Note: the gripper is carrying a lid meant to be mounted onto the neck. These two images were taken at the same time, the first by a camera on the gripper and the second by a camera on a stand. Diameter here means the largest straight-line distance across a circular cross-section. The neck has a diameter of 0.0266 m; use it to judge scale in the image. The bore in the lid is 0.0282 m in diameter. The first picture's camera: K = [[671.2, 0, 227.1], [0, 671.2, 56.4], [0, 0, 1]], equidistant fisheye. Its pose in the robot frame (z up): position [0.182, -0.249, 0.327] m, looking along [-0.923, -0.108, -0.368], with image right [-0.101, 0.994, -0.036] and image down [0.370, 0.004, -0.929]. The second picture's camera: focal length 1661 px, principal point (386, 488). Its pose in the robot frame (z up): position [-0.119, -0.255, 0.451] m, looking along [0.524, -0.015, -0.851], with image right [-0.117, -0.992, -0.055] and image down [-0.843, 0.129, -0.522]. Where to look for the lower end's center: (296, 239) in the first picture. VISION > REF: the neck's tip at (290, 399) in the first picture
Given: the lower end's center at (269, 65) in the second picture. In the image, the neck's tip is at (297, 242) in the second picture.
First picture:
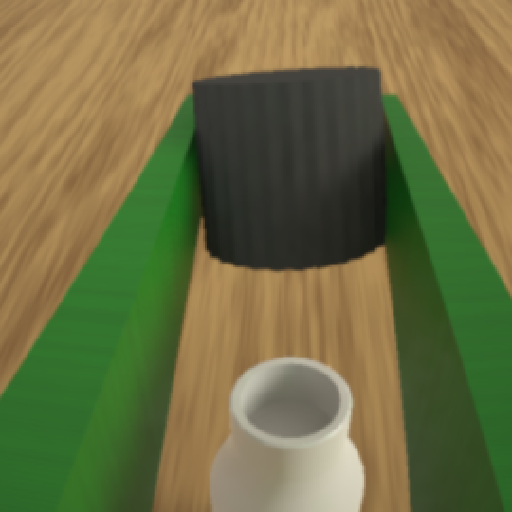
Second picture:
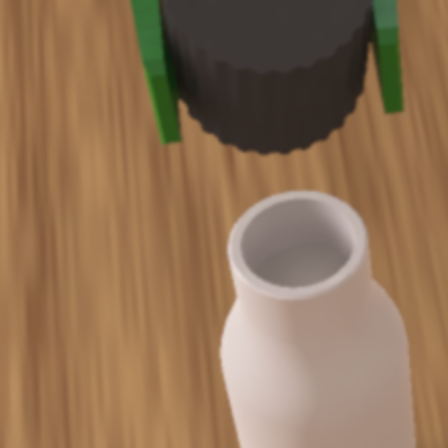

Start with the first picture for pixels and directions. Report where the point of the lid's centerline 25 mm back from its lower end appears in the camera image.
(287, 99)

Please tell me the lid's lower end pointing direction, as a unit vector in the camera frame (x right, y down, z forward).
[0.07, 1.00, 0.03]

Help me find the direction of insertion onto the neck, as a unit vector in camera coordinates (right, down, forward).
[0.04, 0.93, 0.37]

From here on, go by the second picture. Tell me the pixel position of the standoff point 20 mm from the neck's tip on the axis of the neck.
(286, 169)

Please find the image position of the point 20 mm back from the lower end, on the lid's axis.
(268, 4)

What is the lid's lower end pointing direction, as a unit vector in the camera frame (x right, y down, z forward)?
[-0.06, 0.22, 0.97]

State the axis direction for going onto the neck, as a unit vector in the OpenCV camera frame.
[0.06, 0.52, 0.85]

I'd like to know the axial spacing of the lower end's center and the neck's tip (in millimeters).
45.1 mm

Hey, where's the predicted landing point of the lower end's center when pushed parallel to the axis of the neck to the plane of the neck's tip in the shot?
(297, 241)

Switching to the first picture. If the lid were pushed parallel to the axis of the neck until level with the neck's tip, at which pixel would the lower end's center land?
(291, 400)

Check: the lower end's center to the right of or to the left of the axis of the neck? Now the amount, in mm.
Right, 0.1 mm

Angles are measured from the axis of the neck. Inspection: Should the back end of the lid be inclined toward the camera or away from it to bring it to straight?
The back end should be inclined 19° toward the camera.
